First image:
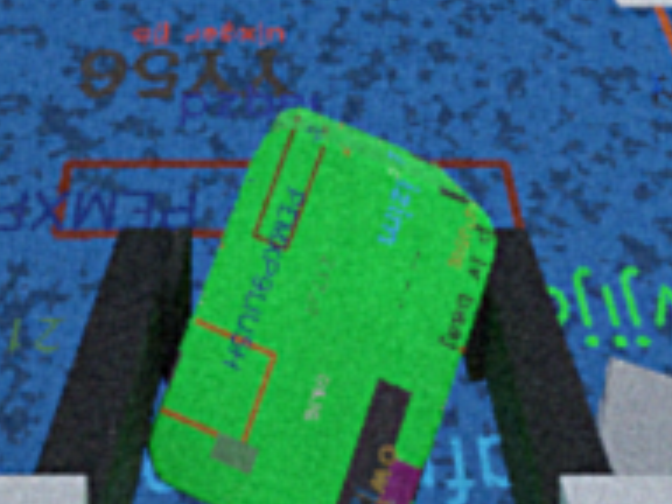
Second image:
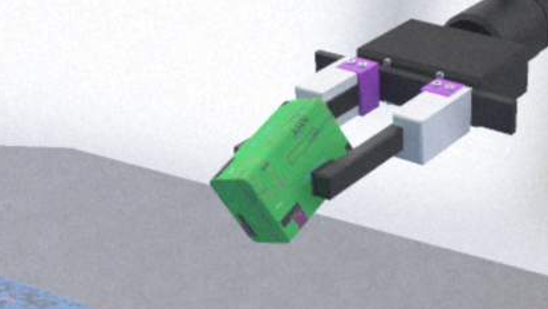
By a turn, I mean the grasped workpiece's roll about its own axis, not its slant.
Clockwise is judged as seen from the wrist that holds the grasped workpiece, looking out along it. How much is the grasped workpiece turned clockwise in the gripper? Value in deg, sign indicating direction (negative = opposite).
+21.3

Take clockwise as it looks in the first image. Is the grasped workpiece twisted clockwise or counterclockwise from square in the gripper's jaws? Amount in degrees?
21.3 degrees clockwise

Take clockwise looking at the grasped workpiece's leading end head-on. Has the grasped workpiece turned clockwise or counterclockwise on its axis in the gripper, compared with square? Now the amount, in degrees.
21.3 degrees counterclockwise

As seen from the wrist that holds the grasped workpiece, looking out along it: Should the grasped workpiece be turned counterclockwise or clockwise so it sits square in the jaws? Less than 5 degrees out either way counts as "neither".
counterclockwise
